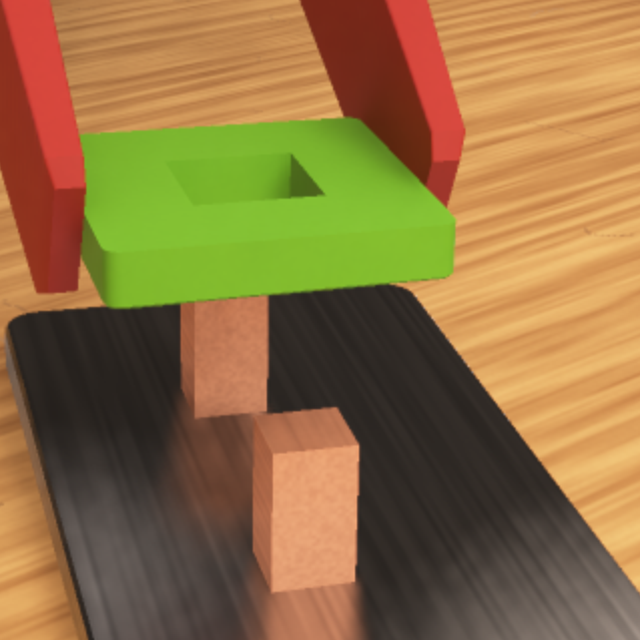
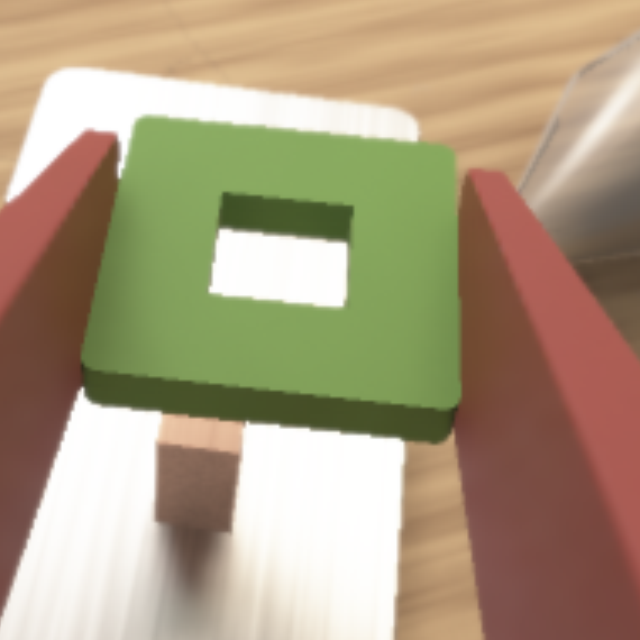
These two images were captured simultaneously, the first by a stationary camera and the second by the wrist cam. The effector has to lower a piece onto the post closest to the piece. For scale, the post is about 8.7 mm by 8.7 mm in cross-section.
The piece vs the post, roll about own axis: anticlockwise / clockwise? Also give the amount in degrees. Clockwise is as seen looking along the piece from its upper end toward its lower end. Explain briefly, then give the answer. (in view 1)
Across its lower end, its midline runs from (74, 245) to (403, 218)
Matched to the post, that would run from (73, 243) to (405, 219)
So it's rolled about 2° anticlockwise
So: 2° anticlockwise
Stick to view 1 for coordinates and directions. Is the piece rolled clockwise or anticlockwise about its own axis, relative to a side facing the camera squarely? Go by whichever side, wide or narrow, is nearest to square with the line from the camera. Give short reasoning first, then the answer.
Across its lower end, its midline runs from (74, 245) to (403, 218)
Square to the camera, that would run from (72, 230) to (411, 232)
So it's rolled about 14° anticlockwise
So: Anticlockwise
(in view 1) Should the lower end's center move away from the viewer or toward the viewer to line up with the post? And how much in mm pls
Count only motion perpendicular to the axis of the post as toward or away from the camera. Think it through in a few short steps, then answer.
View 1: lower end at (243, 231), post at (305, 430)
View 2: lower end at (278, 285), post at (203, 412)
Let g be the gap along the axis, d the offset away from view 1's camera, and s the offset to the right in view 1
s ≈ -6.2 mm
In view 1 it looks 18.8 mm out along the axis: 0.89 g + 0.45 d + 0.01 s = 18.8
In view 2 it looks 12.1 mm out along the axis: 0.58 g - 0.77 d + 0.26 s = 12.1
Solving: g = 21.9 mm, d = -1.3 mm
So: 1.3 mm away
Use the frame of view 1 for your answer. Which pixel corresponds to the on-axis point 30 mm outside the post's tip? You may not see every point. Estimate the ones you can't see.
(310, 146)
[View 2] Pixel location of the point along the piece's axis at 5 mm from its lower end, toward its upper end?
(282, 250)
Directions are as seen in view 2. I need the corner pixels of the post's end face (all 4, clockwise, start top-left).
(168, 374), (249, 385), (238, 453), (155, 441)
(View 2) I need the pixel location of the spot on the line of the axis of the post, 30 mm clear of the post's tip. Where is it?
(214, 217)
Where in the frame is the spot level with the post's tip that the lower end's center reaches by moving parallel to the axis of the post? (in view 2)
(263, 421)
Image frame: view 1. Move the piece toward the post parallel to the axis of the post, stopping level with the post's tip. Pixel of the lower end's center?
(242, 436)
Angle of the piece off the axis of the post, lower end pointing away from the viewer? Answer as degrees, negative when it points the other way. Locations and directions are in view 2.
0
